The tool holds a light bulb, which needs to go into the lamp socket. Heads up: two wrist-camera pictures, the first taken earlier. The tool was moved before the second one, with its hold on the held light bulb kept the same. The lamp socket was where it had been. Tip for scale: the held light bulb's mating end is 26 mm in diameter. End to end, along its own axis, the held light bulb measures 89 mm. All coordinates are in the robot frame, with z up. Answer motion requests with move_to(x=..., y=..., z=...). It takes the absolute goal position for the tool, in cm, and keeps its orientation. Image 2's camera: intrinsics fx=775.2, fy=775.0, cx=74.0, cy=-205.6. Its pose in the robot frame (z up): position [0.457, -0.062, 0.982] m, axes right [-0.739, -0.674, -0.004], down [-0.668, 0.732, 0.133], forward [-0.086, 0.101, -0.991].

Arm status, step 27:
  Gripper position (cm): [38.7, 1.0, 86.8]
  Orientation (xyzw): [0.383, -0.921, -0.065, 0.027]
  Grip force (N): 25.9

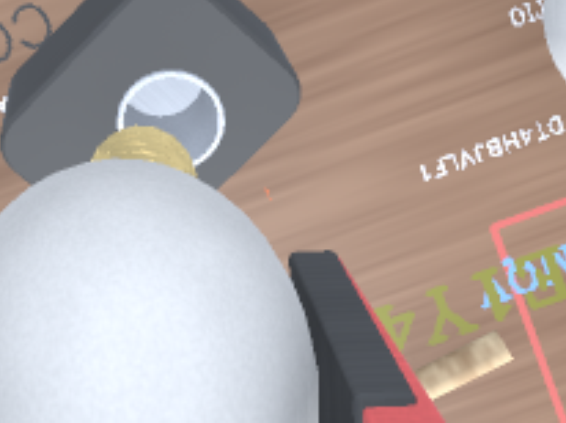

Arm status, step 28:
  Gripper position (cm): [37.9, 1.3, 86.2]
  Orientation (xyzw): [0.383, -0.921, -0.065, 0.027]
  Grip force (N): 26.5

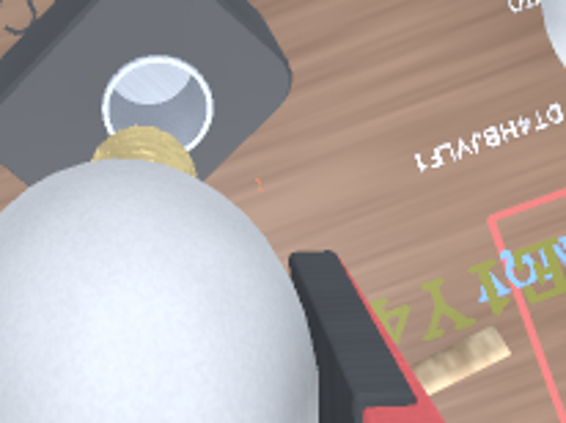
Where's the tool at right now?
[37.9, 1.3, 86.2]
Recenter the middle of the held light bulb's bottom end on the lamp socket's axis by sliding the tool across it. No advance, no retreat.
move_to(x=37.6, y=0.7, z=86.2)
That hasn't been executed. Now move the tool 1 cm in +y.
move_to(x=37.9, y=2.3, z=86.2)
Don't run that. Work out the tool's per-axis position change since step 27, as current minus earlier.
[-0.8, 0.3, -0.6]
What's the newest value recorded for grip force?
26.5 N
